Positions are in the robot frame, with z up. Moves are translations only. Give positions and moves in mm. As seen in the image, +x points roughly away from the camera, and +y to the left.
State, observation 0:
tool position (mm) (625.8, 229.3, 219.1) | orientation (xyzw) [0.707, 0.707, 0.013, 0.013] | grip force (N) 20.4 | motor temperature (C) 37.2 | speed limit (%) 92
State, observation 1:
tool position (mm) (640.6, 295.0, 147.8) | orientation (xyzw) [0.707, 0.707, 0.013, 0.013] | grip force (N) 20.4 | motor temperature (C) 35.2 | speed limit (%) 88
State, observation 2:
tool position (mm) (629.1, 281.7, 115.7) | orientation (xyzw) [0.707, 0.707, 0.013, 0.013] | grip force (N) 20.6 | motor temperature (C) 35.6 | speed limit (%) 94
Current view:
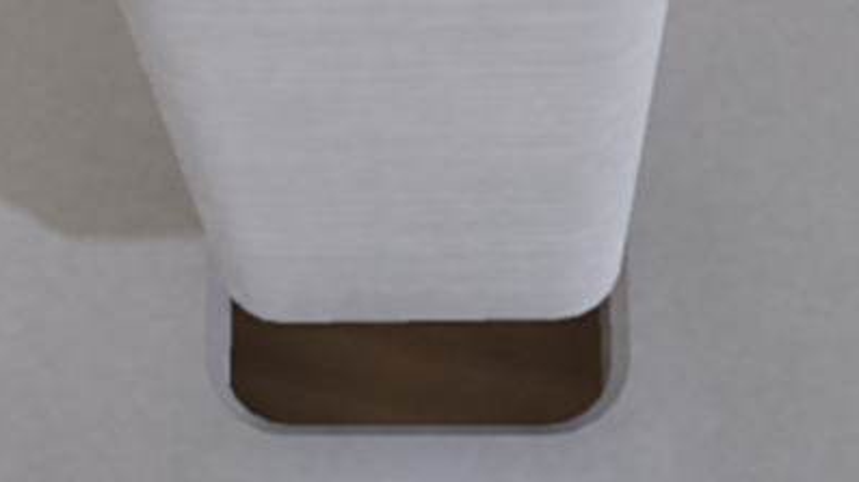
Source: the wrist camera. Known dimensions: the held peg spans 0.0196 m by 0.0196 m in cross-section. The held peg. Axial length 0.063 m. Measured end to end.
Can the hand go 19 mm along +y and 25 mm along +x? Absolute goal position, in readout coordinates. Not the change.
(654.1, 300.7, 115.7)
